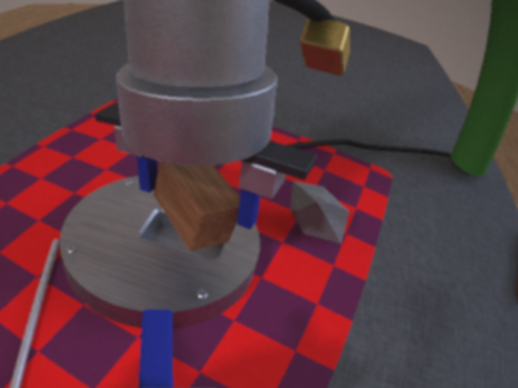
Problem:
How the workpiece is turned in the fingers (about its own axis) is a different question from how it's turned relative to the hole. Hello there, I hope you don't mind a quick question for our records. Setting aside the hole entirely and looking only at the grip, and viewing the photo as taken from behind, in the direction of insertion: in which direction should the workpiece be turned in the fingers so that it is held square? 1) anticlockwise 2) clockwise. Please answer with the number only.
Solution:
1
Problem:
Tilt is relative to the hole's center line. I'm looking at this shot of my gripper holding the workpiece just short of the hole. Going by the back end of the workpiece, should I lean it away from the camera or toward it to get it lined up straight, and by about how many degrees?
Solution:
Away from the camera, 3°
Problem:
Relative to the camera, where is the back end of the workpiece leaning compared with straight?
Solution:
Toward the camera
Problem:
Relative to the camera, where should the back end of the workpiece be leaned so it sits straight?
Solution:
Away from the camera
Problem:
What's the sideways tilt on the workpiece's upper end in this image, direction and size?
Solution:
Right, 9°
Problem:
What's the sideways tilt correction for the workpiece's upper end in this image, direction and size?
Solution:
Left, 9°
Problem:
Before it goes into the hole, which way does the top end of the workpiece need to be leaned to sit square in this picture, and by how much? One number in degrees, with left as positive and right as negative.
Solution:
9°
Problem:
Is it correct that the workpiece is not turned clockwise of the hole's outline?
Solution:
No
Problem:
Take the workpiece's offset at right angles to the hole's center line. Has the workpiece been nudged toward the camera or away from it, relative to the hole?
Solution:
Toward it
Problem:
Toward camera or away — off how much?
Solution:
12.8 mm toward the camera.
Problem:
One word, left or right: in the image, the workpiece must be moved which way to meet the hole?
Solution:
left
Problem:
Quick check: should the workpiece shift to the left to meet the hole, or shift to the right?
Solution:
It should shift to the left.
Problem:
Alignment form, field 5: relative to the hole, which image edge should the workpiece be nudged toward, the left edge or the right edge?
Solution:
Left edge
